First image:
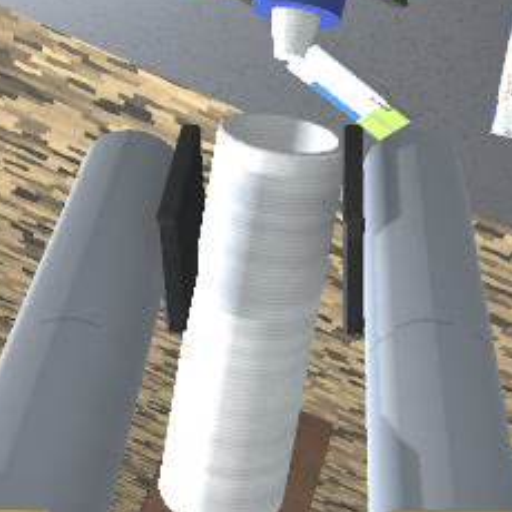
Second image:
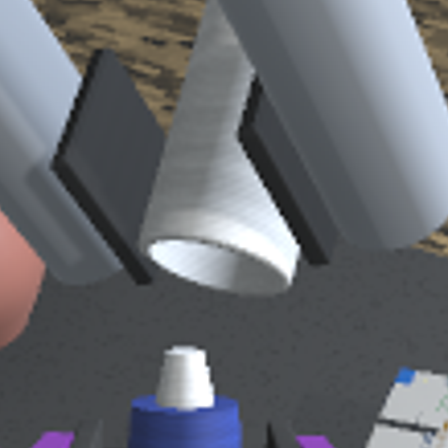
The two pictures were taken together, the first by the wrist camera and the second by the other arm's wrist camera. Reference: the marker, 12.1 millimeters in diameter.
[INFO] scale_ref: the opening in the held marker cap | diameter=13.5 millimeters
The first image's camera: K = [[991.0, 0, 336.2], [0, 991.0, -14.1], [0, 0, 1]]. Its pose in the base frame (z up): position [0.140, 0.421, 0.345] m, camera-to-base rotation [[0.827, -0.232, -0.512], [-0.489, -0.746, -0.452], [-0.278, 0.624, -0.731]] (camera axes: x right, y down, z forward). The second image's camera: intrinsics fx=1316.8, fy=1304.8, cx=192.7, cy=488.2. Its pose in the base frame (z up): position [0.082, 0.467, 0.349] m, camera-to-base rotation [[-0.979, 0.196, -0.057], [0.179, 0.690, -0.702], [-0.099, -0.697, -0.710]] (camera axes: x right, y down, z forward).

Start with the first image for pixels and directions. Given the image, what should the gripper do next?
Tilt the held marker cap's rear end 26.1° closer to the camera, pivoting on its leading end. Shift the held marker cap 0.9 mm left and 6.5 mm closer to the camera. Then push it straight on.
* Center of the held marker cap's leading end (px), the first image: [284, 132]
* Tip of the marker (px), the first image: [289, 57]
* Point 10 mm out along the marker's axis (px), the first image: [275, 140]
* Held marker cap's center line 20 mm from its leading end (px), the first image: [257, 283]
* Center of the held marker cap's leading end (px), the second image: [212, 267]
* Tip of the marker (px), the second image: [185, 351]
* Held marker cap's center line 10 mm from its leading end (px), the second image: [237, 178]
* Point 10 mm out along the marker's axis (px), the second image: [186, 251]
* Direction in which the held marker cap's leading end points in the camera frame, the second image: [-0.26, 0.96, -0.13]
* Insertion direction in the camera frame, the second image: [-0.01, 0.97, 0.25]
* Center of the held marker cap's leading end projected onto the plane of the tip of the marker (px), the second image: [211, 343]
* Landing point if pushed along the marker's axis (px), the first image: [294, 70]
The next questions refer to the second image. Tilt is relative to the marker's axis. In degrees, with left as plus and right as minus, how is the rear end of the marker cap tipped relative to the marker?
-14.3°
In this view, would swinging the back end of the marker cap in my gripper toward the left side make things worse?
No
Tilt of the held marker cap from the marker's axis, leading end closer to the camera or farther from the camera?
Closer
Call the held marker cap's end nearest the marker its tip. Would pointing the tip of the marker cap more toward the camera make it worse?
Yes
